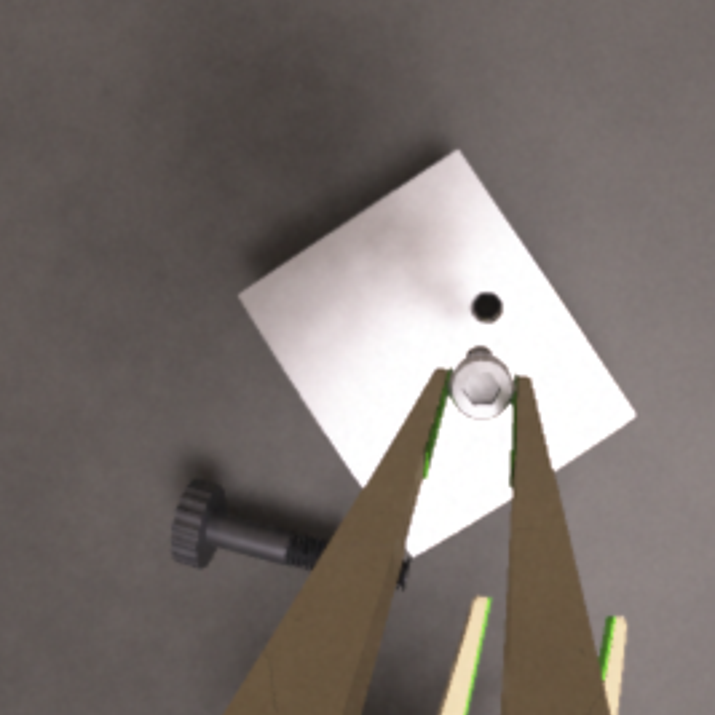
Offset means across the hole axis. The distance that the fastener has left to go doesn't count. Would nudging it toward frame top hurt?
No
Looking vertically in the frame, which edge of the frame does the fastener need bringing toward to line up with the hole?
The top edge
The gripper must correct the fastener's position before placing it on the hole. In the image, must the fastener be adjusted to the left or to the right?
To the right
